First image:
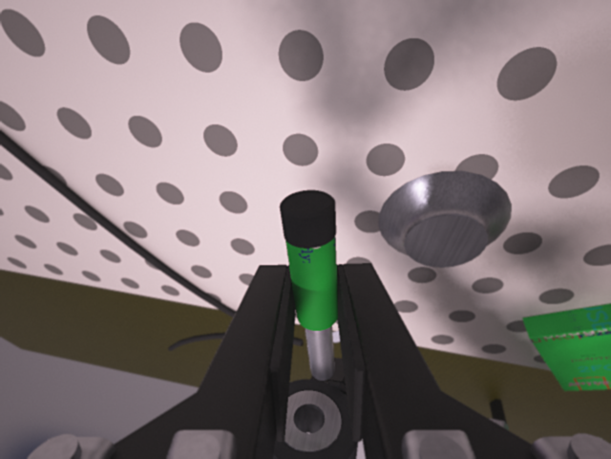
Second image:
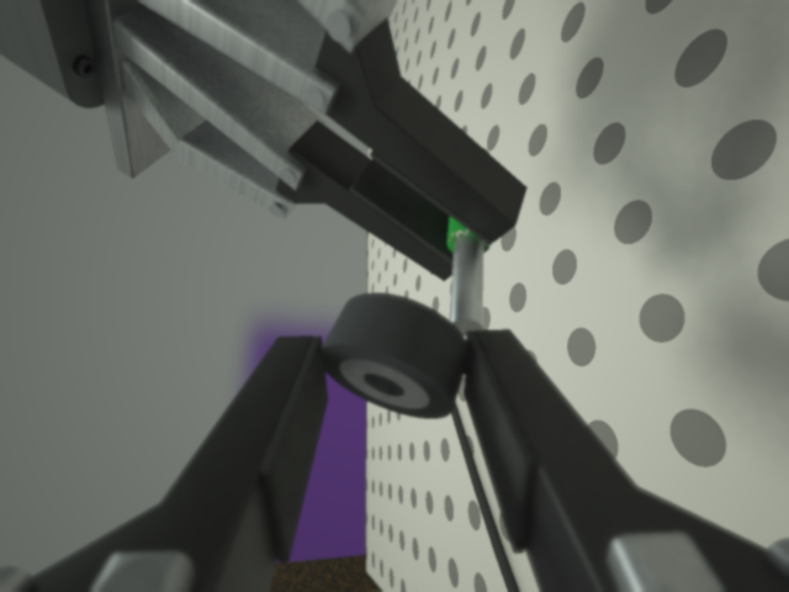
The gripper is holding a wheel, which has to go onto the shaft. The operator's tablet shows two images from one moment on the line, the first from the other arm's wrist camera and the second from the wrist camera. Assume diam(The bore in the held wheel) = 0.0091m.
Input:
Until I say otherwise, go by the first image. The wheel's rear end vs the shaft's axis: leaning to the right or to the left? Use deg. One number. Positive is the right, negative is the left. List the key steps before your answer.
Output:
Leading end at (309, 417)
10 mm back along its center line: (308, 441)
If it were straight, that would be at (311, 433)
The difference has a component of 3.7 px to the left
At about 3.3 px/mm, that's 3.7 / 3.3 = 1.1 mm
Its rear end leans asin(1.1 / 10) = 6° that way, so its leading end points to the right
Final answer: -6
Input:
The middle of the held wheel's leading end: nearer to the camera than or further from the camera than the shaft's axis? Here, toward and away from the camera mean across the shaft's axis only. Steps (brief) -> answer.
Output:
The first image: leading end at (309, 417), shaft at (322, 368)
The second image: leading end at (405, 333), shaft at (465, 328)
Let g be the gap along the axis, d the offset away from the first image's camera, and s the offset to the right in the first image
s ≈ -5.8 mm
In the first image it looks 12.4 mm out along the axis: 0.53 g - 0.85 d - 0.04 s = 12.4
In the second image it looks 1.8 mm out along the axis: 0.87 g + 0.33 d - 0.38 s = 1.8
Solving: g = 4.0 mm, d = -11.8 mm
Final answer: nearer
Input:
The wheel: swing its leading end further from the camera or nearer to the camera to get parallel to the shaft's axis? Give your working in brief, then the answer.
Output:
Leading end at (309, 417)
10 mm back along its center line: (308, 441)
If it were straight, that would be at (311, 433)
The difference has a component of 7.3 px nearer to the camera
At about 3.7 px/mm, that's 7.3 / 3.7 = 2.0 mm
Its rear end leans asin(2.0 / 10) = 12° that way, so its leading end points further from the camera
Final answer: nearer
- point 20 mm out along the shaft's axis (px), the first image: (325, 402)
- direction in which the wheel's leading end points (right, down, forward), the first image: [0.01, -0.93, -0.36]
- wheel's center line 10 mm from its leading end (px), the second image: (388, 373)
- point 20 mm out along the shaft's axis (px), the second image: (461, 416)
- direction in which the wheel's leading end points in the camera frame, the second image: [0.36, -0.77, 0.53]
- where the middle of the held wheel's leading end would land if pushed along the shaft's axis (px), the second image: (407, 317)
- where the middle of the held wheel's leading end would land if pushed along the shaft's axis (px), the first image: (308, 410)
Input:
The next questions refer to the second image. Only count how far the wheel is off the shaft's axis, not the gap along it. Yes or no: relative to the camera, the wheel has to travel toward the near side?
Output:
No
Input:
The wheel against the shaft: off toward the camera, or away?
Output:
toward the camera
